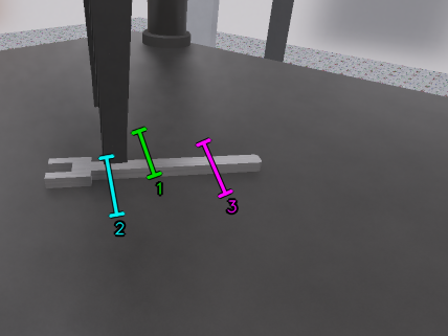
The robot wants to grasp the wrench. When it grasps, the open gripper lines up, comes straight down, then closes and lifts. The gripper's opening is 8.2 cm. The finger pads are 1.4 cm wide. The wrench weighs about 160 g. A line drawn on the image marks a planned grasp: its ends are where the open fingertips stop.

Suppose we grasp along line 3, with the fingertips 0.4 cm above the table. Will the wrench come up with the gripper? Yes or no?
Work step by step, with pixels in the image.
Open fingertips: (203, 142) and (225, 193)
Way in: clear.
The fingers overlap it by 0.4 cm from their tips.
Width at the pads: 1.3 cm
Once gripped, the pads press on it head-on.
Weight: about 160 g
Center of mass: (148, 168), 5.1 cm horizontally from the middle of where it's gripped
The pads can hold that.
Answer: Yes
